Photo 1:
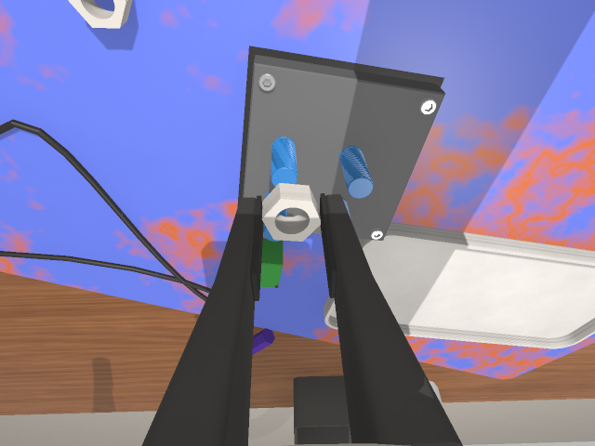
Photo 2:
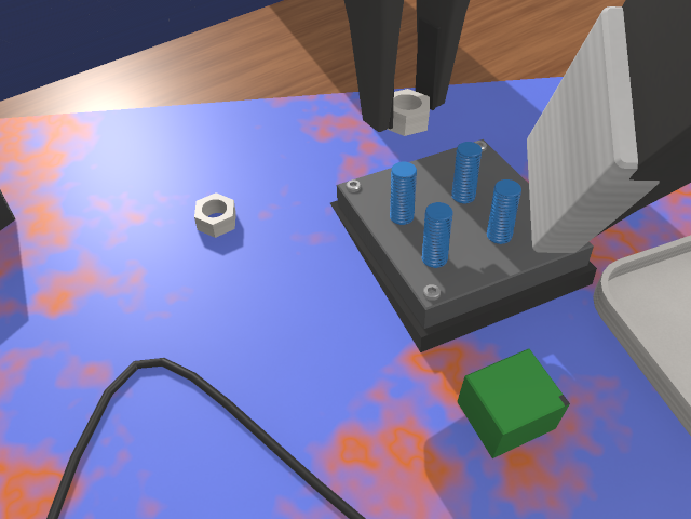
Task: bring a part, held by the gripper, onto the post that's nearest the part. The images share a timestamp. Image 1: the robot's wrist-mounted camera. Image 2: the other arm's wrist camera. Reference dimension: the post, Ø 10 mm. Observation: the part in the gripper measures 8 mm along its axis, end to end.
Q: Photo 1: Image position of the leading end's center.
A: [290, 204]
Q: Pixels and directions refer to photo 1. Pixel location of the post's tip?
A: [284, 179]
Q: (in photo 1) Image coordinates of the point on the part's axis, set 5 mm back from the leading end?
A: [291, 214]
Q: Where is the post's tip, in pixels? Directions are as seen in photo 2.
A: [403, 169]
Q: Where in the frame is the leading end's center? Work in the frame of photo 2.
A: [405, 122]
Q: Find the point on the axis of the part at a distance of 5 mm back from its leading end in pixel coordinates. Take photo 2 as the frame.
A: [406, 110]
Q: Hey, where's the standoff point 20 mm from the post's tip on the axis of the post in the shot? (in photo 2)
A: [405, 125]
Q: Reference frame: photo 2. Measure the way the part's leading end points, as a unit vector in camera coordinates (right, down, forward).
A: [-0.01, 0.73, 0.68]
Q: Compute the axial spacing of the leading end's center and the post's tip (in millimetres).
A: 19 mm
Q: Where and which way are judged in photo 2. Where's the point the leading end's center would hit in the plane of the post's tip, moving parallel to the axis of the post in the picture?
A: [403, 163]
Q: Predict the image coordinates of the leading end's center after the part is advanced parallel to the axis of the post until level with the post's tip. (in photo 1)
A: [289, 172]
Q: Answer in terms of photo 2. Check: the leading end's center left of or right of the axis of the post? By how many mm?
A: 0 mm
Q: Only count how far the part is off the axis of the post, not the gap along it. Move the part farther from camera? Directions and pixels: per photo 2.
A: No
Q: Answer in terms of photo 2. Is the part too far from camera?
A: Yes
